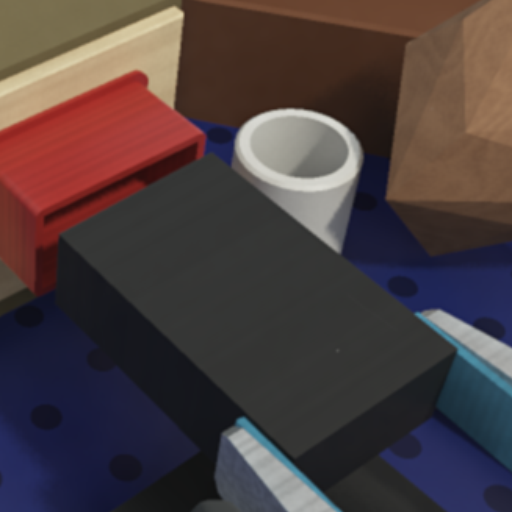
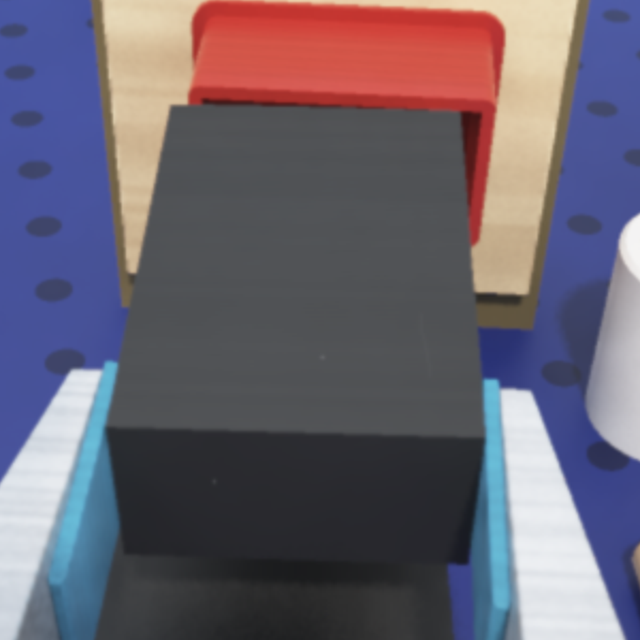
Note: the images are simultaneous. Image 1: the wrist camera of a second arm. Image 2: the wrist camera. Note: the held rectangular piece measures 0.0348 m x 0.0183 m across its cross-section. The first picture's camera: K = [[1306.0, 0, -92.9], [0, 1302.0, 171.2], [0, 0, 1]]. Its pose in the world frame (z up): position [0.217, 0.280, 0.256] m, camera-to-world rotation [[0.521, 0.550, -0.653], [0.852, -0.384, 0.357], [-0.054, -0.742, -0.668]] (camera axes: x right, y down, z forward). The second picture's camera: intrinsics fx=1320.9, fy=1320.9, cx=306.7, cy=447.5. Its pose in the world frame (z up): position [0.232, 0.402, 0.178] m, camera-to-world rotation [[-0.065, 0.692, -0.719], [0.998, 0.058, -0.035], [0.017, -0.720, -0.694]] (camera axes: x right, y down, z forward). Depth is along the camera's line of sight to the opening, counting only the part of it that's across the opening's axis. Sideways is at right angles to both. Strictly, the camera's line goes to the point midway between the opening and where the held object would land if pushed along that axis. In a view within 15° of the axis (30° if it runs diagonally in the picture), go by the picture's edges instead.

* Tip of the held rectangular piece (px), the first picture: x=133, y=227
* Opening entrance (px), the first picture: x=120, y=215
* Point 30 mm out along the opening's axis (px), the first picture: x=230, y=314
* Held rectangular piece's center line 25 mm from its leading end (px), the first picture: x=230, y=314
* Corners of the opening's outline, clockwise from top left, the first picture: x=43, y=216, x=198, y=141, x=189, y=214, x=42, y=288
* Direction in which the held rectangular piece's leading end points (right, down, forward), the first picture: [-0.55, -0.56, 0.62]
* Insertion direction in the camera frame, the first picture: [-0.52, -0.55, 0.65]
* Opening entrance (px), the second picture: x=338, y=170
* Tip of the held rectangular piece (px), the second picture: x=314, y=171
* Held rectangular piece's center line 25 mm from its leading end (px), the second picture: x=306, y=299
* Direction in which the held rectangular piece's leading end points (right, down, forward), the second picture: [0.04, -0.72, 0.70]
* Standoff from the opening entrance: 7 mm
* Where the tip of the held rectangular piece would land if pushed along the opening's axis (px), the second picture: x=317, y=142
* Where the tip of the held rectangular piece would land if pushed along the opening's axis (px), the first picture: x=109, y=205
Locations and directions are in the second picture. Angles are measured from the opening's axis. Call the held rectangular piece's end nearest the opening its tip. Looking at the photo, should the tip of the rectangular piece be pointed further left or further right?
It should be pointed further right.
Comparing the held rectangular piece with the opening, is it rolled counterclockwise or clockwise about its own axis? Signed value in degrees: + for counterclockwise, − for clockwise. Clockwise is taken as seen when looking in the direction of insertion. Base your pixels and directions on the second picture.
+1
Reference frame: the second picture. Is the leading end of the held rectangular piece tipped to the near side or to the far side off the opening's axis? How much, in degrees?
Near side, 2 degrees
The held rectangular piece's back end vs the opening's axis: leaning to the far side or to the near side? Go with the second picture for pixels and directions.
Far side
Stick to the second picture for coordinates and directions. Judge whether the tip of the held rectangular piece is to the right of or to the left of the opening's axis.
Left
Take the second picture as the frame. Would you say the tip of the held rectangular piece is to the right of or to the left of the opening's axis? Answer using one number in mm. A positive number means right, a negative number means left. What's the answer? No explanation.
-3
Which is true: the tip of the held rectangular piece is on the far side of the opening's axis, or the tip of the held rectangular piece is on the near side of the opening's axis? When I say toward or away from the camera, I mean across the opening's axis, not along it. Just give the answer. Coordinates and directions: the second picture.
Near side
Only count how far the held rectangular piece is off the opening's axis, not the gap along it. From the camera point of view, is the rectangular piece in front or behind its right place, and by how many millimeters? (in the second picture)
In front, 4 mm
